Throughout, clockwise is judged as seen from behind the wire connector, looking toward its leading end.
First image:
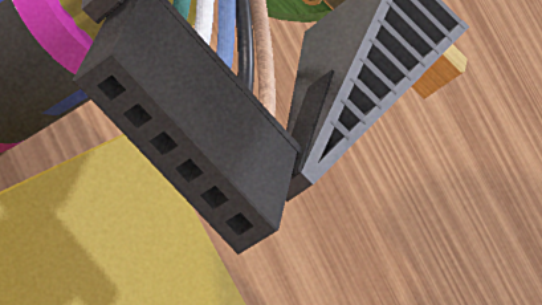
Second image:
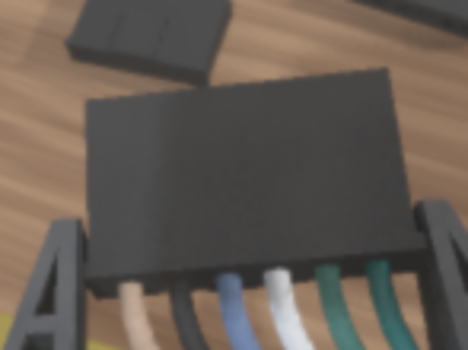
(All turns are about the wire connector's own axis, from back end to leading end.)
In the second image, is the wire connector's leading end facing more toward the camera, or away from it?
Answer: Away
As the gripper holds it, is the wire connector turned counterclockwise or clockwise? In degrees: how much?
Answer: Counterclockwise, 5°
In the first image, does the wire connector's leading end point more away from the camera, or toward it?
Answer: Toward
